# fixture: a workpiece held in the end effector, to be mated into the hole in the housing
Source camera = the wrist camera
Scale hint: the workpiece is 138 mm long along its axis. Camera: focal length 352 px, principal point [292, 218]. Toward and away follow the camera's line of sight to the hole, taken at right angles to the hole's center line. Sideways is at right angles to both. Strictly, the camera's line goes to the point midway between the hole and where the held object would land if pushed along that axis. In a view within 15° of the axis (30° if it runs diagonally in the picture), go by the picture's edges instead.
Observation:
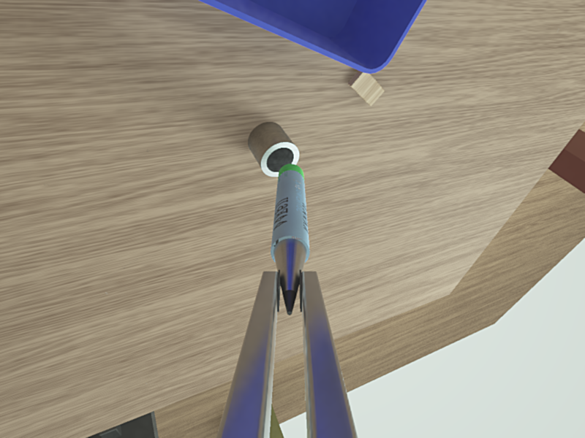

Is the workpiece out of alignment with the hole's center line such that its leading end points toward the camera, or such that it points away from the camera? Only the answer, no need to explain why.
Away
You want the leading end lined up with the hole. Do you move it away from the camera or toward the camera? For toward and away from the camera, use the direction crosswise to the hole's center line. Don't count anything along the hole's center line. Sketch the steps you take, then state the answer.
Leading end at [290, 175], hole at [280, 160]
Gap along the axis ≈ 13.3 mm
Pushed straight in, it lands at [283, 164]
Its miss has a component of 5.4 px away from the camera
Scale that way ≈ 1.01 px/mm
Offset = 5.4 / 1.01 = 5.3 mm
So: Toward
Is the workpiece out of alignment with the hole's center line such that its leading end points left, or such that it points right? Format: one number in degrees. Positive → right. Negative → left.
12
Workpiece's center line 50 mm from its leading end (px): [290, 206]
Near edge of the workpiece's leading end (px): [285, 165]
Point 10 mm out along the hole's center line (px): [285, 168]
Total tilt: 31°
